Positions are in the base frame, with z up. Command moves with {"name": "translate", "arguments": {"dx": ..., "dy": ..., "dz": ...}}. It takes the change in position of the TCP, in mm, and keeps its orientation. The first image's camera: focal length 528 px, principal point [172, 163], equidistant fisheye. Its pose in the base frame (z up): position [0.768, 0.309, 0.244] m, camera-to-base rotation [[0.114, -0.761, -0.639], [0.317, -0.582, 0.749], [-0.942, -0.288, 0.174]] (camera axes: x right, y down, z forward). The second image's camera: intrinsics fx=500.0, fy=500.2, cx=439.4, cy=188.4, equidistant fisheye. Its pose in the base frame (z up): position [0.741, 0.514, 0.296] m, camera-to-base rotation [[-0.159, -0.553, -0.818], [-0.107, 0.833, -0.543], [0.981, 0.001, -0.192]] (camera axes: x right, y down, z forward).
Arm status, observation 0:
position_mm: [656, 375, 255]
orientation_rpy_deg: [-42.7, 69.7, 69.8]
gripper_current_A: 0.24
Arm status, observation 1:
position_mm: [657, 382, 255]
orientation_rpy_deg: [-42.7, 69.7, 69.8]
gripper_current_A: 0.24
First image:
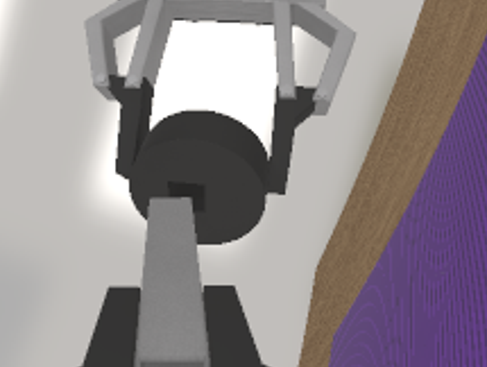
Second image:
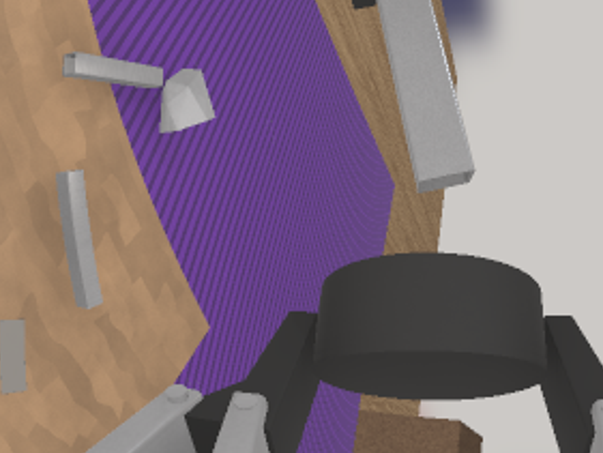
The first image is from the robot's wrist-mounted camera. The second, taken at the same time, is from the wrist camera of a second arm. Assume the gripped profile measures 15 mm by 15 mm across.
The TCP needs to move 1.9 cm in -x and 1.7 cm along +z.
{"name": "translate", "arguments": {"dx": -19, "dy": 0, "dz": 17}}
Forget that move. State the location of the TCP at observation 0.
[656, 375, 255]
